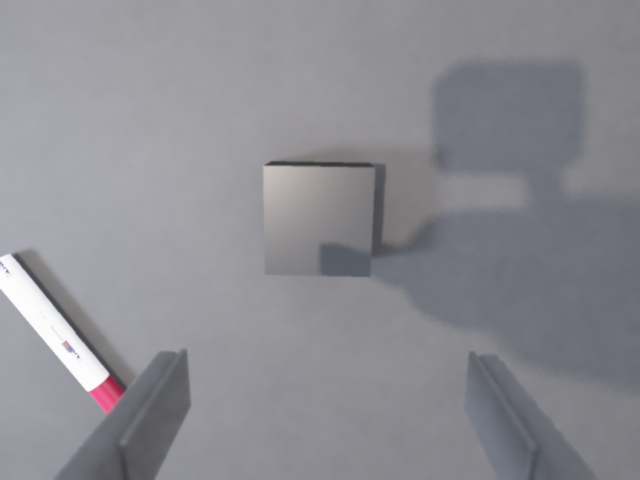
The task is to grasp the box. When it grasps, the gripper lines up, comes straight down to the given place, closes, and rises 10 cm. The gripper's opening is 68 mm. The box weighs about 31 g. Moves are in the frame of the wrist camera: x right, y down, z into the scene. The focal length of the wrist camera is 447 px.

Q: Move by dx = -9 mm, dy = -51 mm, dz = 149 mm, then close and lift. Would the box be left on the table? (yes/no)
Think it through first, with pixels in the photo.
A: Open fingertips: (248, 209) and (365, 210)
Their height above the table: 19 mm
Way in: a finger hits the box at (368, 201).
Answer: yes

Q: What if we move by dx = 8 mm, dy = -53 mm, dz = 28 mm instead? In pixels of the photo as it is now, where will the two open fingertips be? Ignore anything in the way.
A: (241, 179) and (462, 179)

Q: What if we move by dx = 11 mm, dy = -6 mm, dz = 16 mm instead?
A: (246, 337) and (487, 339)

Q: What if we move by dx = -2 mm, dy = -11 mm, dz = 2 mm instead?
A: (184, 331) and (455, 333)
